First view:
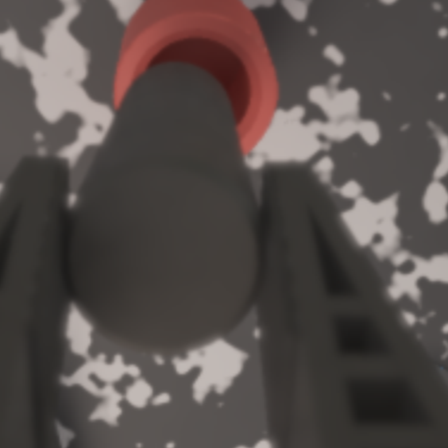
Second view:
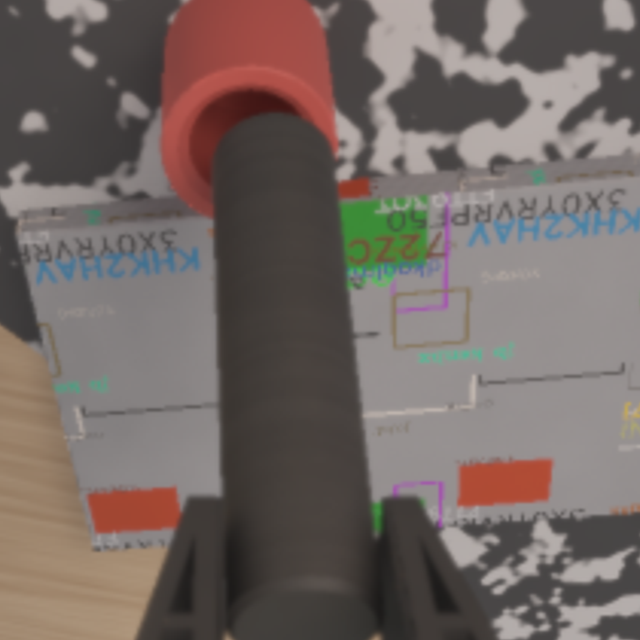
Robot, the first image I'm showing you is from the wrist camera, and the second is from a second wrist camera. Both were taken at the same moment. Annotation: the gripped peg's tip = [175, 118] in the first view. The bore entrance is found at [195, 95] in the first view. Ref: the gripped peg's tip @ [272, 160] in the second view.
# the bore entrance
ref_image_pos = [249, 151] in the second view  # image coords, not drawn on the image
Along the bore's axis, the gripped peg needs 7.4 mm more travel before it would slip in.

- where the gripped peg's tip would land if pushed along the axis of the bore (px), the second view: [271, 137]
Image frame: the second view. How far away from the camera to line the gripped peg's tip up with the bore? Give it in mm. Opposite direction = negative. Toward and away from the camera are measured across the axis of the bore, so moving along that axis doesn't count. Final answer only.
+2
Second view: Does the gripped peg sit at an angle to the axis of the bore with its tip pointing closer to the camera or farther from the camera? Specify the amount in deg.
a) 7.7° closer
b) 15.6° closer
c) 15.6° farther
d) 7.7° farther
a
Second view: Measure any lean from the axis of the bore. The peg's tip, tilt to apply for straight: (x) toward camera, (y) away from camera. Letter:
y
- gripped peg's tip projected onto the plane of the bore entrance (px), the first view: [175, 107]
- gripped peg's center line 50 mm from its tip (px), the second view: [288, 381]
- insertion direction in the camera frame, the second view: [0.00, -0.73, 0.69]
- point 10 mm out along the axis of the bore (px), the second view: [250, 182]
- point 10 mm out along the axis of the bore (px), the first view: [197, 109]
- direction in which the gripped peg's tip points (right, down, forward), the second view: [-0.02, -0.81, 0.58]
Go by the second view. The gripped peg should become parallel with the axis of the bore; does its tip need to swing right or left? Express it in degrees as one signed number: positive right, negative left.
+0.5
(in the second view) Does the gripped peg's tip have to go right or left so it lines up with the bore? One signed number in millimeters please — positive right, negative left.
-4
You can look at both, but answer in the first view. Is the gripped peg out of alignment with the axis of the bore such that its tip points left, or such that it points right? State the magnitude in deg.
right, 0.5°
